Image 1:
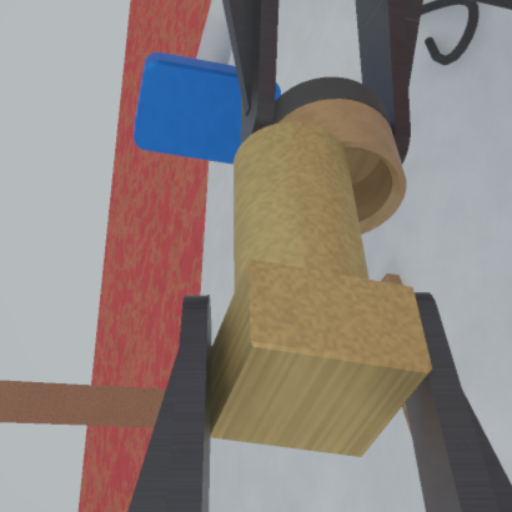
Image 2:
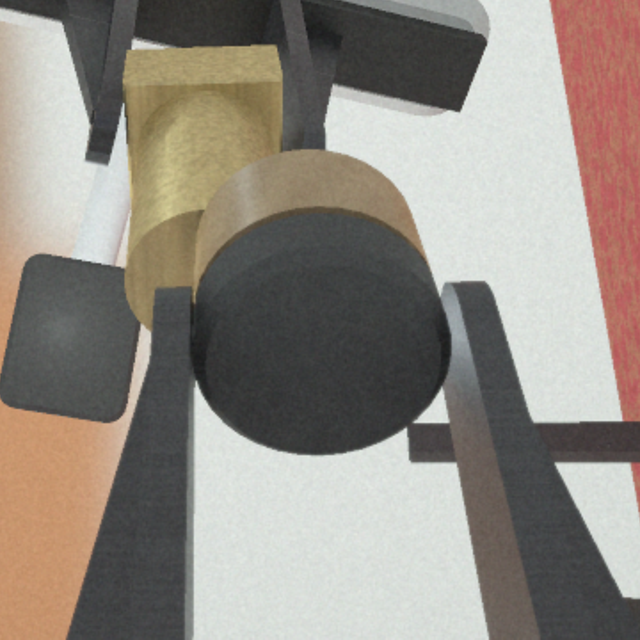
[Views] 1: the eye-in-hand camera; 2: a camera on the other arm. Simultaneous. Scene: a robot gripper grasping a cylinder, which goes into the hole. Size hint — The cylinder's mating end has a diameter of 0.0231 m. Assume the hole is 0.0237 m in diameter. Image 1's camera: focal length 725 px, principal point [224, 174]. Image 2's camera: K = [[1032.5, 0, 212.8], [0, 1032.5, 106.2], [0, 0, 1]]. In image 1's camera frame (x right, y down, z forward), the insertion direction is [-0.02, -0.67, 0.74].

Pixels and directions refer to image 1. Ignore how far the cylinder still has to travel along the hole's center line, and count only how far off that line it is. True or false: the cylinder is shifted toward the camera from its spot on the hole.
True

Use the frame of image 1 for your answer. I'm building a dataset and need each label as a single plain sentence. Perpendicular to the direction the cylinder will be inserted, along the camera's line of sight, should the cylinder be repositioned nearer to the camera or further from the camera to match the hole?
It should be repositioned further from the camera.

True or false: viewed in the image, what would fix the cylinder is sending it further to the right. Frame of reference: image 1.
True

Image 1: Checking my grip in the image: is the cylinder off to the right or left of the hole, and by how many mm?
Left, 9 mm

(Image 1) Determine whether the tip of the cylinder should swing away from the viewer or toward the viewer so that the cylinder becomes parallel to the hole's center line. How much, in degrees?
0°

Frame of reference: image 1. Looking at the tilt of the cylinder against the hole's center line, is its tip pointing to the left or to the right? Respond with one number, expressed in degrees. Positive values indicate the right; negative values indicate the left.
1
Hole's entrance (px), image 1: [337, 193]
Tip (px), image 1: [290, 166]
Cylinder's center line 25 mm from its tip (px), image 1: [298, 260]
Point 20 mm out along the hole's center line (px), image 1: [351, 265]
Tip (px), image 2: [209, 282]
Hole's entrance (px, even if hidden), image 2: [305, 247]
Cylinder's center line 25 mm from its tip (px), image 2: [206, 191]
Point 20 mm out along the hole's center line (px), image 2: [295, 174]
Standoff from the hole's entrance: 1 mm
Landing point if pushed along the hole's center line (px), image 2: [209, 288]
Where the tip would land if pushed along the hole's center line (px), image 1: [289, 161]
